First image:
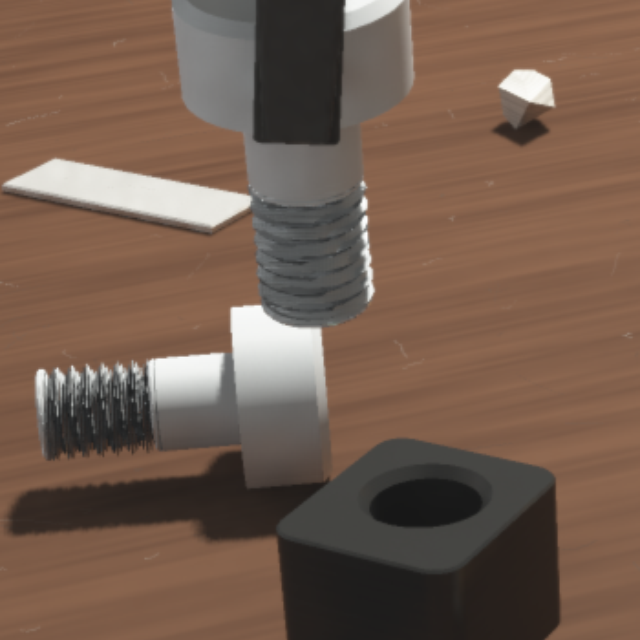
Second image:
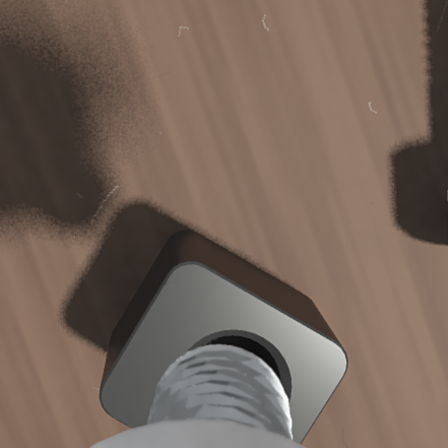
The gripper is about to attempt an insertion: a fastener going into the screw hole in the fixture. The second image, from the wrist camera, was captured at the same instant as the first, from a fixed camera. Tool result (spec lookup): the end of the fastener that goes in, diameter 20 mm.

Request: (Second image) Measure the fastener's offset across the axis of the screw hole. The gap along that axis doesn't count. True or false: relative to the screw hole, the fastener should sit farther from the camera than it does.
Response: True
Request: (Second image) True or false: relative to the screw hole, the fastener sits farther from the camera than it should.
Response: False
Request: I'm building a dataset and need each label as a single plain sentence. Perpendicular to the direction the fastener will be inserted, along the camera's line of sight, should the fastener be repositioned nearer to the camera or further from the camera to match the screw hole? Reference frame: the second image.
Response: It should be repositioned further from the camera.
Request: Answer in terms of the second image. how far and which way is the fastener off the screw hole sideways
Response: 2.7 mm left
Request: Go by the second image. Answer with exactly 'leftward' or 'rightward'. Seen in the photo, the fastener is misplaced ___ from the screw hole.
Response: leftward
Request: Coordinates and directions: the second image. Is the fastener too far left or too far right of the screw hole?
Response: left
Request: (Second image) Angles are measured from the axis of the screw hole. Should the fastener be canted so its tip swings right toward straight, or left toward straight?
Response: Left
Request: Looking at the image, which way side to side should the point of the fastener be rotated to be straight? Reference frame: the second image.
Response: Left
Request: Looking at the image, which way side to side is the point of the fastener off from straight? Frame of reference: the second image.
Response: Right
